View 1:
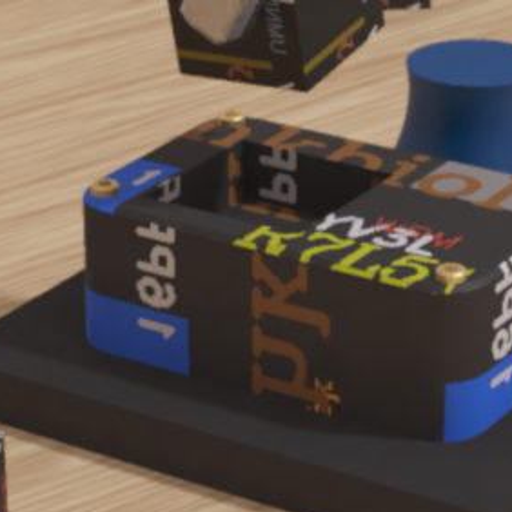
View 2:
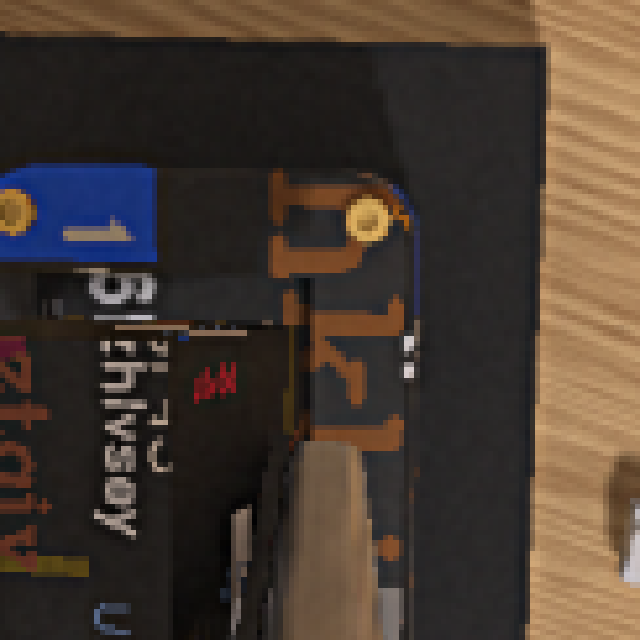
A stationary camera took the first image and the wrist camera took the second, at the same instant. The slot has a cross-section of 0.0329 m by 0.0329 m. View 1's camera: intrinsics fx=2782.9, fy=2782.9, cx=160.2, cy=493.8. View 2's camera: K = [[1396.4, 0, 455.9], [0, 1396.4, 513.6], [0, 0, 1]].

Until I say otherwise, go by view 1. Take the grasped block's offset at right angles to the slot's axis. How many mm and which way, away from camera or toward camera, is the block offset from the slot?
3.9 mm away from the camera.

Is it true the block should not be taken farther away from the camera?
Yes

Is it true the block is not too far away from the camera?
No

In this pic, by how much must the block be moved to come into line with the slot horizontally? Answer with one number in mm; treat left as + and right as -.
+2.3 mm

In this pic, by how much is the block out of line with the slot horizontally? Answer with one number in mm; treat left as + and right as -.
-2.3 mm

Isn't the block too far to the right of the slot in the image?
Yes

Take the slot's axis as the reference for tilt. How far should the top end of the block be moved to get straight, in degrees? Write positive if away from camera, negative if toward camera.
+6°

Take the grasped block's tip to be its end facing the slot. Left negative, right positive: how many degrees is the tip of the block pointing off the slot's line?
8°
